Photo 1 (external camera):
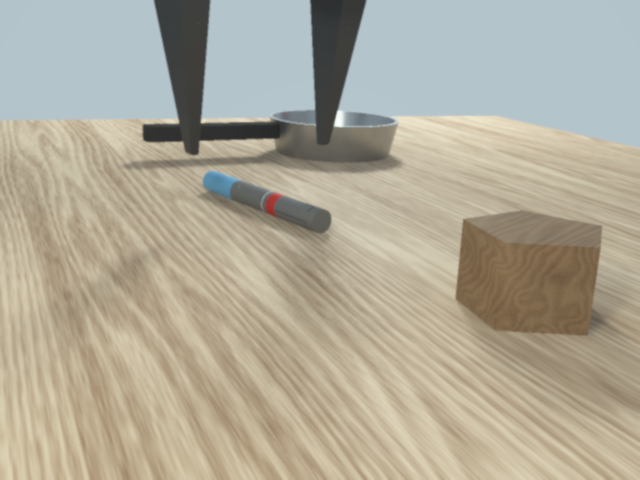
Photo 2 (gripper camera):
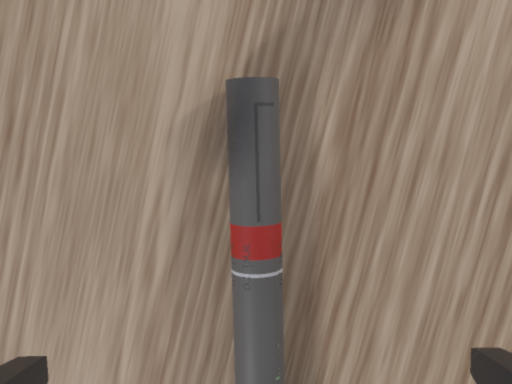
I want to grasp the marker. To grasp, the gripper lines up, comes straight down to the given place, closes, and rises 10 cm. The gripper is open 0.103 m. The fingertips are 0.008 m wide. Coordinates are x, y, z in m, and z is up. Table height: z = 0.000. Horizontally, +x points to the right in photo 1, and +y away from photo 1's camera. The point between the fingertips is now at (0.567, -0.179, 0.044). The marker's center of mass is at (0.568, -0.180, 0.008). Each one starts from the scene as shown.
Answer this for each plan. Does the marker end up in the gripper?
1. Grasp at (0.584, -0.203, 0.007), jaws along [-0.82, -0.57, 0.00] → Yes.
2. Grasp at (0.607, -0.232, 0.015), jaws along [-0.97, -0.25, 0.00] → No.
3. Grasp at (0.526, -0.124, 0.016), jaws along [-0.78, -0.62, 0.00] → No.
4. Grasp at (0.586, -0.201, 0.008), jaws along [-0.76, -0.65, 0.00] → Yes.
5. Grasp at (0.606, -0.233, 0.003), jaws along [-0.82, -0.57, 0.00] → Yes.
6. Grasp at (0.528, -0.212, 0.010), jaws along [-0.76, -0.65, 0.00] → No.
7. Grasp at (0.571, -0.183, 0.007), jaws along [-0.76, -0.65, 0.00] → Yes.
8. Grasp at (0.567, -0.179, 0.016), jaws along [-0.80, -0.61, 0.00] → No.
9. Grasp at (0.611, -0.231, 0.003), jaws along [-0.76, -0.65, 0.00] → Yes.
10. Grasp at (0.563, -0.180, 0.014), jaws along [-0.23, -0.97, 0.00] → No.
